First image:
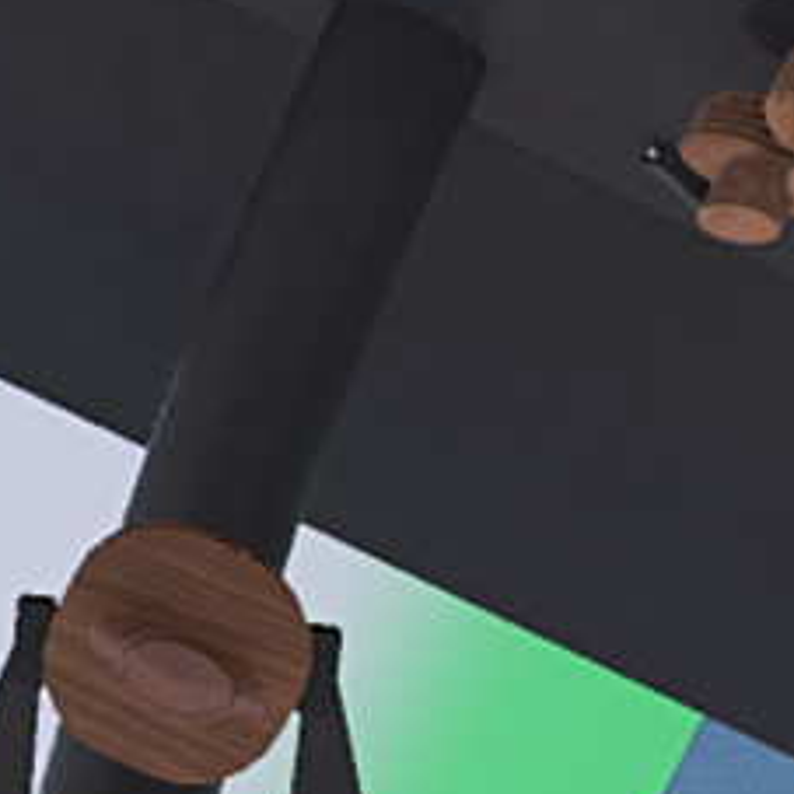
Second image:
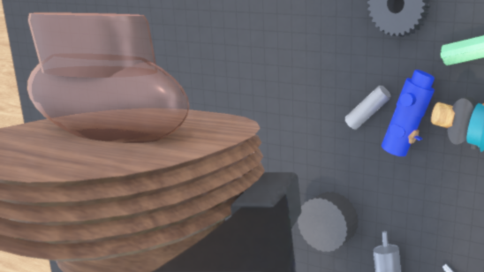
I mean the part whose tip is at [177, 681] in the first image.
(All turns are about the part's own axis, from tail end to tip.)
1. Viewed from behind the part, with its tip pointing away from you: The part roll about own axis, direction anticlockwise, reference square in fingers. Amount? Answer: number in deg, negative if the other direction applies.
+19
